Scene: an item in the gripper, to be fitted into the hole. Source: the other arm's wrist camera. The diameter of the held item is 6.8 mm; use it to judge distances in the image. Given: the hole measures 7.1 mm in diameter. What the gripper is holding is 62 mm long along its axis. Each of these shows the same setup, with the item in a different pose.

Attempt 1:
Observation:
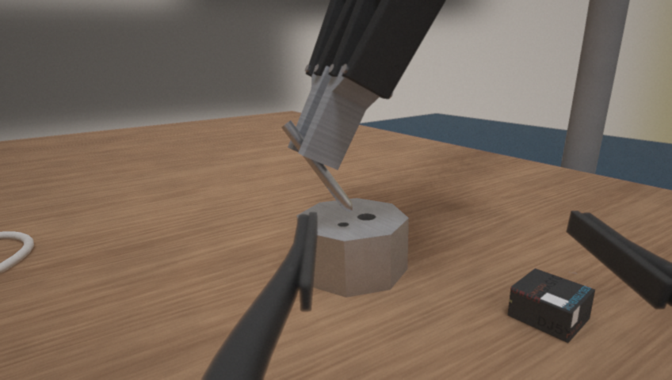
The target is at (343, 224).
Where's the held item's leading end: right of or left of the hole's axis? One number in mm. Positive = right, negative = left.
5
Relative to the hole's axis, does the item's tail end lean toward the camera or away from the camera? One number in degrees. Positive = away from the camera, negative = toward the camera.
4
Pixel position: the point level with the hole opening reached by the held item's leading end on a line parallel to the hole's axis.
(351, 230)
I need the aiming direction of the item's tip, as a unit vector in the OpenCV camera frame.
[0.59, 0.79, 0.19]

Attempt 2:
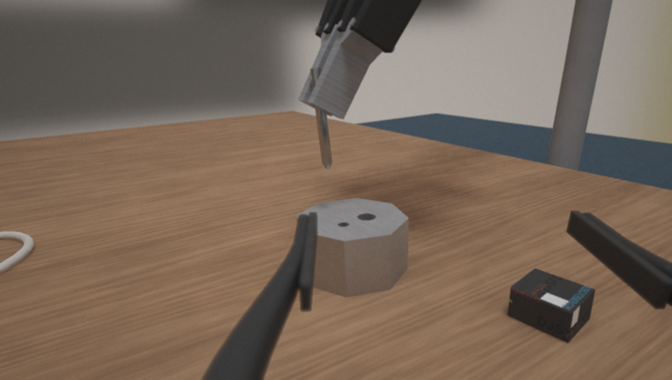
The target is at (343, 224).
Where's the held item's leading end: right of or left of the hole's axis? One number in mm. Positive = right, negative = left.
-8
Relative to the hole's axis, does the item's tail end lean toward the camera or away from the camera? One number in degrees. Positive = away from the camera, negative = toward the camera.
5
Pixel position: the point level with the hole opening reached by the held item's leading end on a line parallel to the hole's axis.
(329, 212)
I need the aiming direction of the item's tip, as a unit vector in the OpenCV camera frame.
[0.12, 0.97, 0.22]

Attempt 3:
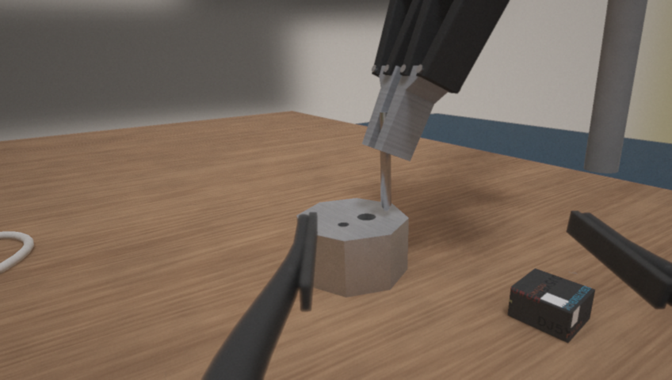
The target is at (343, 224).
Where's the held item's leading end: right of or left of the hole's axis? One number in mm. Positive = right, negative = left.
27
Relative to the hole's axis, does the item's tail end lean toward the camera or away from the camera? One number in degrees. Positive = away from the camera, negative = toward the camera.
3
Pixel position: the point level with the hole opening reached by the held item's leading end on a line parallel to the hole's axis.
(386, 215)
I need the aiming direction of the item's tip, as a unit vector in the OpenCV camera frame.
[0.04, 0.97, 0.26]

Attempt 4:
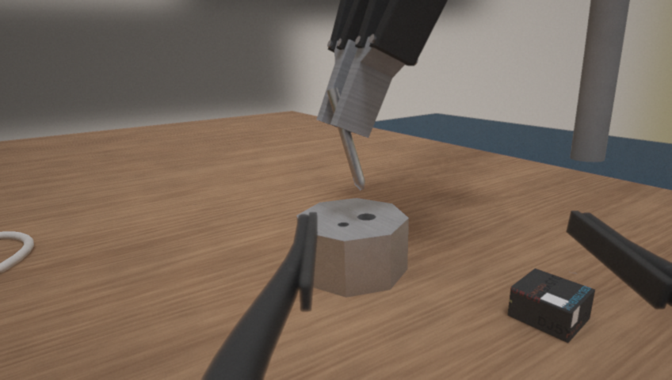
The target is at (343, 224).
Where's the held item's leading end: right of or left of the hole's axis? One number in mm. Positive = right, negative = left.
12
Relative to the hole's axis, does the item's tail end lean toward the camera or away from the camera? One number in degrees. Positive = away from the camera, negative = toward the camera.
16
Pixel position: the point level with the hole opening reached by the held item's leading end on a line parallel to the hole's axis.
(362, 223)
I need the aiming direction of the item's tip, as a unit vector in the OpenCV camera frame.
[0.29, 0.96, 0.02]

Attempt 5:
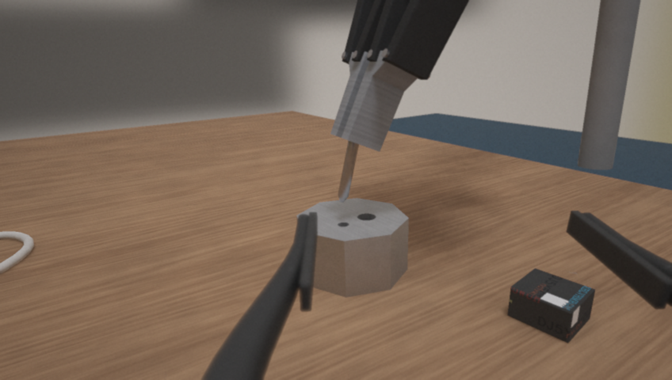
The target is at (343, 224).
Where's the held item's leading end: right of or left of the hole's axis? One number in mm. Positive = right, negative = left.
0
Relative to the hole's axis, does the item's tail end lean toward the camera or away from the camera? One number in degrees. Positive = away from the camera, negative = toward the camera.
3
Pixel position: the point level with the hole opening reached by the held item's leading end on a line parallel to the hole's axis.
(342, 221)
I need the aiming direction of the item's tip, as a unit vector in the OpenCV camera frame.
[-0.18, 0.95, 0.26]

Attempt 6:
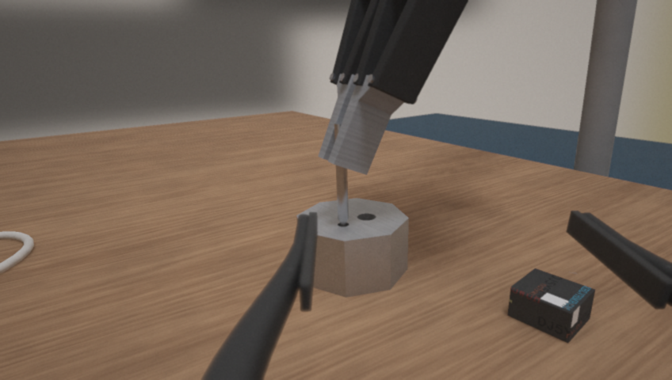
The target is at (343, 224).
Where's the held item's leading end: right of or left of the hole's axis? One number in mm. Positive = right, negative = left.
0
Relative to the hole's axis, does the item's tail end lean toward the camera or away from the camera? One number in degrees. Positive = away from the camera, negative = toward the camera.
0
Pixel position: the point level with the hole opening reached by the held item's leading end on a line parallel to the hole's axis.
(343, 224)
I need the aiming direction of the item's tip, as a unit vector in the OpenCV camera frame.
[0.04, 0.95, 0.31]

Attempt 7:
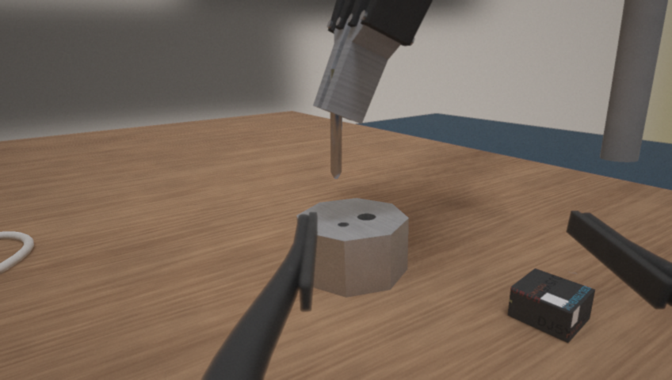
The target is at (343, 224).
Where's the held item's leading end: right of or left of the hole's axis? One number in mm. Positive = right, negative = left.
-3
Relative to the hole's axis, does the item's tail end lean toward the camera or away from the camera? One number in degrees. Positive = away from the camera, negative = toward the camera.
1
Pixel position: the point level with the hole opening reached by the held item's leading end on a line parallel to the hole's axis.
(337, 224)
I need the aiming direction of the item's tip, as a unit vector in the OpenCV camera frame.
[0.00, 0.95, 0.30]
